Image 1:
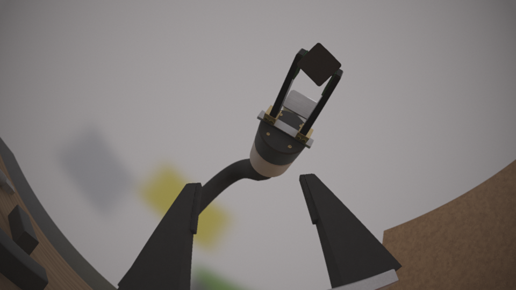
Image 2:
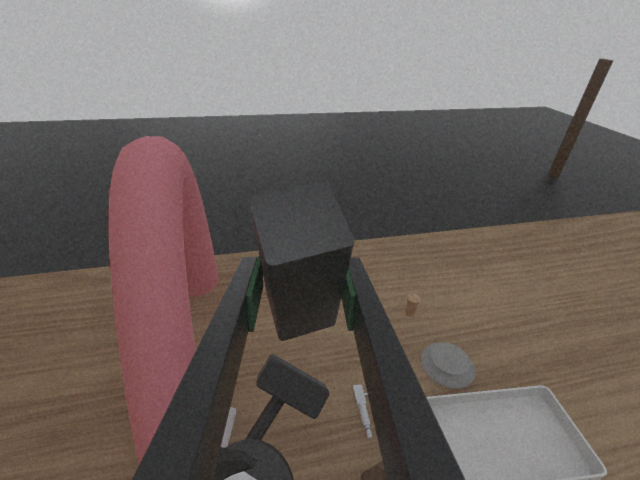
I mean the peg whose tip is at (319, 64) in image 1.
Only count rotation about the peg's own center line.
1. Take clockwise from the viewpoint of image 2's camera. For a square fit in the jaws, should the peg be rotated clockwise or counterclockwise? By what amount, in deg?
clockwise, 16.6 deg

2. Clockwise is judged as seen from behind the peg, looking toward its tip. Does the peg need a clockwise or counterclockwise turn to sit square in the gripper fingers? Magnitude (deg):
clockwise, 16.6 deg

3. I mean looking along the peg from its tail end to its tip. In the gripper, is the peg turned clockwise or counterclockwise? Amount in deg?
counterclockwise, 16.6 deg
